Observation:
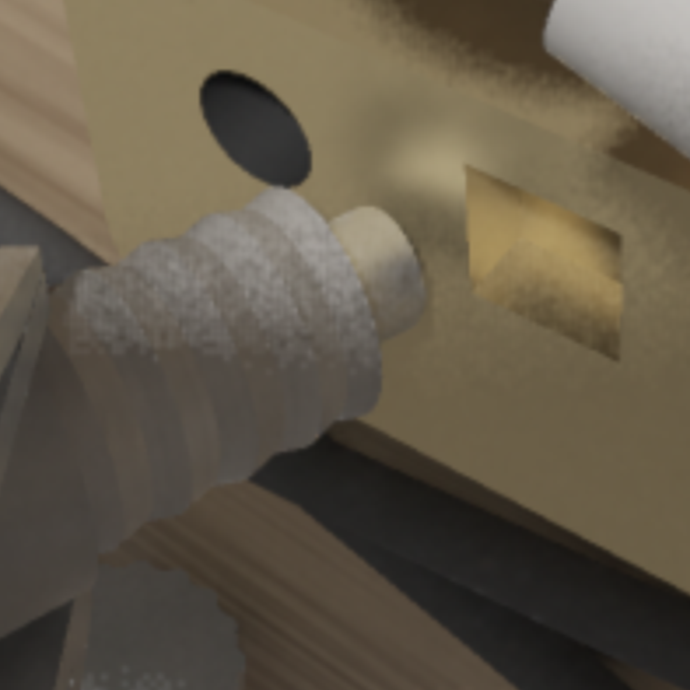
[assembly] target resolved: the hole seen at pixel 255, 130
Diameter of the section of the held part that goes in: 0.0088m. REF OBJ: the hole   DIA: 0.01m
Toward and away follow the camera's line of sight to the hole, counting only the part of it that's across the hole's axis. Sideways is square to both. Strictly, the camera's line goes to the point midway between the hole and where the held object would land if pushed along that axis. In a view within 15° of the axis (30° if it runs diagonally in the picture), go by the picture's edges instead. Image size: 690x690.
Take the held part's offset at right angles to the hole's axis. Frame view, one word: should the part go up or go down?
up

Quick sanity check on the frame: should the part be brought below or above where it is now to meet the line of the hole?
Above

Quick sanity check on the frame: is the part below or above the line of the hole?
Below

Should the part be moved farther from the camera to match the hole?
Yes

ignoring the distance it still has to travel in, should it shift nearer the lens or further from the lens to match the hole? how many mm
further from the lens, 4 mm

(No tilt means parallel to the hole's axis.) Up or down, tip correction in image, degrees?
Up 18°

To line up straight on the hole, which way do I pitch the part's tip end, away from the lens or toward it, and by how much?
Away from the lens, 7°

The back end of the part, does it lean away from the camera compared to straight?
Yes

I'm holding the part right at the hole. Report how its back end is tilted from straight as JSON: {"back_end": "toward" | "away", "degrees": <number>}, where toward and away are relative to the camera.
{"back_end": "away", "degrees": 7}
